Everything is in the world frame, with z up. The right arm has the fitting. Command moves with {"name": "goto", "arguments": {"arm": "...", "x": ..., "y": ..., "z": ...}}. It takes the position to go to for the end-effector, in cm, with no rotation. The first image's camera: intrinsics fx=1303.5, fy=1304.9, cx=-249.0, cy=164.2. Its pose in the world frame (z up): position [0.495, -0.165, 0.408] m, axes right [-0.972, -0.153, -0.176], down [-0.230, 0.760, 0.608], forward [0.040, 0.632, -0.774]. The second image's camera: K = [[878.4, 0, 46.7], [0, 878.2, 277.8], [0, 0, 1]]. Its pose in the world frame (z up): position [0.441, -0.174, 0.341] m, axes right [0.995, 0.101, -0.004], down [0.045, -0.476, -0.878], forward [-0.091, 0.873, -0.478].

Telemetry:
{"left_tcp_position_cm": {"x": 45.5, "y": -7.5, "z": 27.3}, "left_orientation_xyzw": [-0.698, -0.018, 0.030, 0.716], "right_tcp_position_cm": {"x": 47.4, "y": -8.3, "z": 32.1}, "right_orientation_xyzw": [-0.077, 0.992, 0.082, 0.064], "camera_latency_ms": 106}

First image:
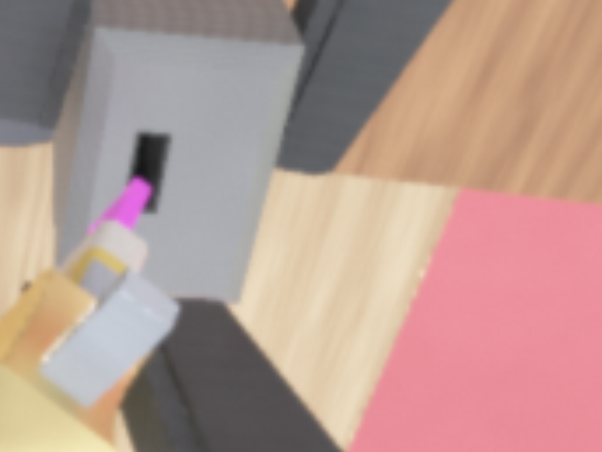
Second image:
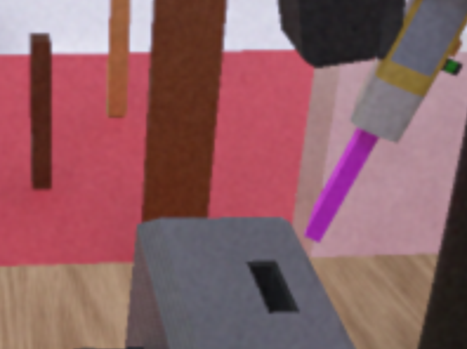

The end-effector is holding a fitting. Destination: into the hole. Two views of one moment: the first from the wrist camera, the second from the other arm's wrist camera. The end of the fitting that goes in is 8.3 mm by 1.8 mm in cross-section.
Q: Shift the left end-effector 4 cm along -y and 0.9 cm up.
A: {"name": "goto", "arguments": {"arm": "left", "x": 45.5, "y": -11.5, "z": 28.2}}
